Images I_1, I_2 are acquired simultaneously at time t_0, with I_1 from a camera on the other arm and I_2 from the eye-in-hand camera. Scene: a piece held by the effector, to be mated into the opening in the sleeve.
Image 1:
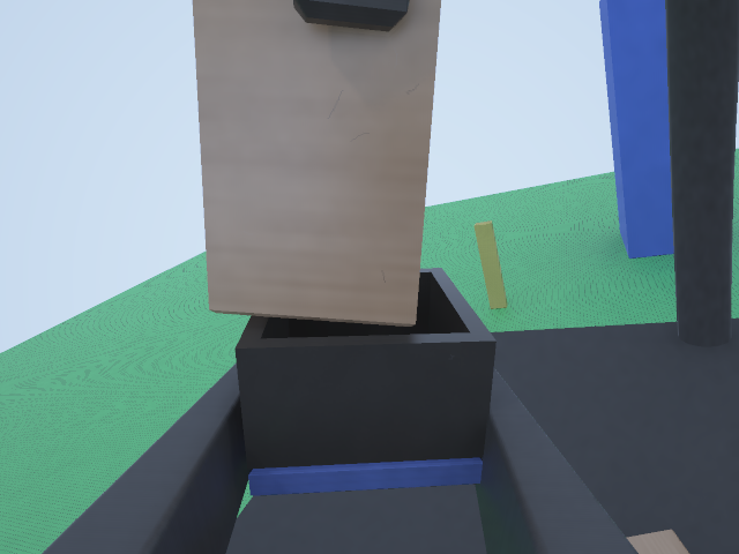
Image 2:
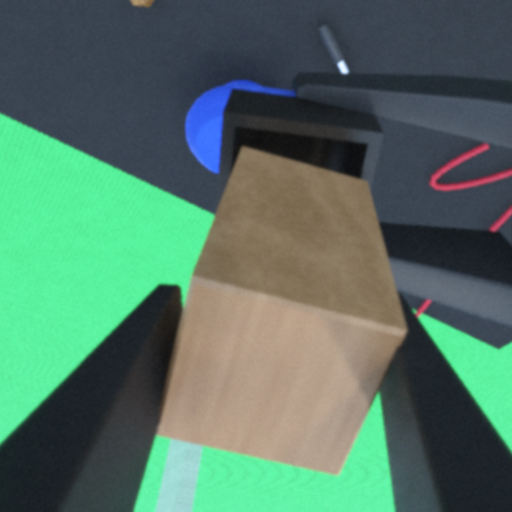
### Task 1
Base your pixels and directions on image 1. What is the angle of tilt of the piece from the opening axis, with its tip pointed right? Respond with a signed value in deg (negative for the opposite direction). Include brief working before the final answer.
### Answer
Tip at (328, 291)
50 mm back along its center line: (334, 36)
If it were straight, that would be at (320, 33)
The difference has a component of 13.2 px right
At about 5.44 px/mm, that's 13.2 / 5.44 = 2.4 mm
Its back end leans asin(2.4 / 50) = 3° that way, so its tip points left
Answer: -3

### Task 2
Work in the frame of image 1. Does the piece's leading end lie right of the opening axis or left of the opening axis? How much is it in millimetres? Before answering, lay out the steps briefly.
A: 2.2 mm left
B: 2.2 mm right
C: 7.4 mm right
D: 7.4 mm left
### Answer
Tip at (328, 291), opening at (362, 298)
Gap along the axis ≈ 1.7 mm
Pushed straight in, it lands at (328, 298)
Its miss has a component of 33.8 px left
Scale that way ≈ 4.58 px/mm
Offset = 33.8 / 4.58 = 7.4 mm
Answer: D

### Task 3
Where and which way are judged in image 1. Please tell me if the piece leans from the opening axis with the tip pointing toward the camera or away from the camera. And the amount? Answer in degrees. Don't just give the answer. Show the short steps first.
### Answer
Tip at (328, 291)
50 mm back along its center line: (334, 36)
If it were straight, that would be at (320, 33)
The difference has a component of 2.3 px away from the camera
At about 1.14 px/mm, that's 2.3 / 1.14 = 2.0 mm
Its back end leans asin(2.0 / 50) = 2° that way, so its tip points toward the camera
Answer: Toward, 2°

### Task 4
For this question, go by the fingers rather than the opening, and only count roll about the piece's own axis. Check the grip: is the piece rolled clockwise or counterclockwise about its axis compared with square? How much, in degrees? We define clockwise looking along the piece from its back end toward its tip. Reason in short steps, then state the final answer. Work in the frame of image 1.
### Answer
Across its tip, its midline runs from (248, 286) to (409, 296)
Square in the fingers, that would run from (244, 292) to (407, 290)
So it's rolled about 14° clockwise
Answer: Clockwise, 14°

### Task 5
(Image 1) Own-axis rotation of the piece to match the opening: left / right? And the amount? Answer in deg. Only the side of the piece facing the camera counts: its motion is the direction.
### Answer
Right, 8°

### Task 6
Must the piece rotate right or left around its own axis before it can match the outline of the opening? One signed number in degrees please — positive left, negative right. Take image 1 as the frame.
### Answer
-8

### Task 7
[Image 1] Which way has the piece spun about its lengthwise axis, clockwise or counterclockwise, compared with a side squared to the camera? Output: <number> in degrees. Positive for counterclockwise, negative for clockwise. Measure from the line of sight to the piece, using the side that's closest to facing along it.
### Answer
-9
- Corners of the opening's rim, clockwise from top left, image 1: (285, 274), (431, 272), (470, 332), (260, 338)
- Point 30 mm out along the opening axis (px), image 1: (361, 156)
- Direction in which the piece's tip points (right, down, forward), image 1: [-0.05, 0.96, 0.27]
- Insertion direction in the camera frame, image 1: [-0.01, 0.95, 0.31]
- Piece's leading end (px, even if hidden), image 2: (288, 218)
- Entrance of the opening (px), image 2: (293, 194)
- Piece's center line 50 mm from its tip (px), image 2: (278, 323)
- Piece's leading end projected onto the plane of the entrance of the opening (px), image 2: (288, 215)
